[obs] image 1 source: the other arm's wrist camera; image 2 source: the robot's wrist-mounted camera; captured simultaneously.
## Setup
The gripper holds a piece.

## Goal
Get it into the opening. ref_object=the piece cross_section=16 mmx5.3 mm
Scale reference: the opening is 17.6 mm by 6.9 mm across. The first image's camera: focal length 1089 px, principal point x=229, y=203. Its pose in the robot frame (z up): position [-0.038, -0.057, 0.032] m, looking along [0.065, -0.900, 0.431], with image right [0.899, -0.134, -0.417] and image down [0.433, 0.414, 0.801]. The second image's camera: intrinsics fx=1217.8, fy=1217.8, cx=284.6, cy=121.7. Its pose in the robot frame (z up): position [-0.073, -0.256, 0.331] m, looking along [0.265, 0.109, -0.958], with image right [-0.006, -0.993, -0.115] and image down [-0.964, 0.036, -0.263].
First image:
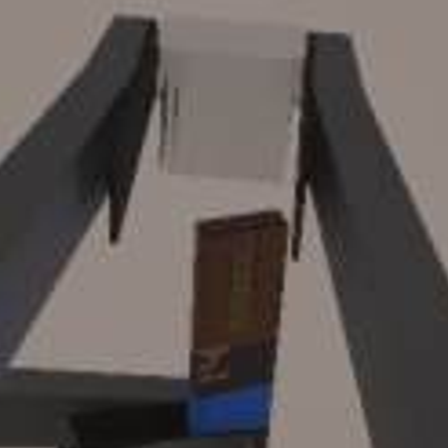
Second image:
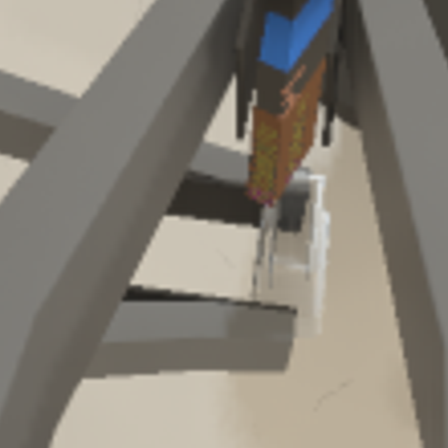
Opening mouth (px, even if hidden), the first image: x=224, y=163
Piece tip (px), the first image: x=242, y=222
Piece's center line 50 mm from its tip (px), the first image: x=229, y=418
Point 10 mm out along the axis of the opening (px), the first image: x=221, y=212
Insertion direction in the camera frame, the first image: [0.05, -0.85, -0.53]
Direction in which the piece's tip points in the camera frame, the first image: [0.05, -0.81, -0.58]
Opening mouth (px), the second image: x=292, y=219
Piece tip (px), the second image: x=280, y=170
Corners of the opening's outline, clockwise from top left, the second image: x=278, y=179, x=314, y=182, x=306, y=262, x=268, y=259
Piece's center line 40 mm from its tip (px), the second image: x=297, y=29
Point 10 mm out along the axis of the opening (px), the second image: x=292, y=190
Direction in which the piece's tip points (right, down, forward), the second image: [-0.07, 0.58, 0.81]
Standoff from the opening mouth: 10.0 mm
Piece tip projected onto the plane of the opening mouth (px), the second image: x=279, y=200
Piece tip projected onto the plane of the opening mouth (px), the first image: x=246, y=173
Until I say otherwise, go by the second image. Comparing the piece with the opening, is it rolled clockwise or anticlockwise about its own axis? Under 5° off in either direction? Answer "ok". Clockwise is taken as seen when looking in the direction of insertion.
Clockwise
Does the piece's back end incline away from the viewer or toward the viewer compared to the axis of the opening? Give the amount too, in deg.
Toward, 0.2°
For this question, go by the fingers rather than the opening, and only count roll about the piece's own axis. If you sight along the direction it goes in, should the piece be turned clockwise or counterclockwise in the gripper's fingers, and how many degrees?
Counterclockwise, 23.1 degrees
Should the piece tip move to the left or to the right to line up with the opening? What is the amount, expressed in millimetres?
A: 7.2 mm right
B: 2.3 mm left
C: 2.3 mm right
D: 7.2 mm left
C
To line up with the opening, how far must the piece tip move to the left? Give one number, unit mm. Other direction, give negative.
-2.3
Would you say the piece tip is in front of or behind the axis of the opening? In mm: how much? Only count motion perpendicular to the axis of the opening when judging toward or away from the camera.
Behind, 4.3 mm
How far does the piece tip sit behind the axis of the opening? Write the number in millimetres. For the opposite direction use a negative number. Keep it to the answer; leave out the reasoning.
4.3
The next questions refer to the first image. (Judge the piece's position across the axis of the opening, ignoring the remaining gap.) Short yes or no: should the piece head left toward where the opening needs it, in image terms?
Yes
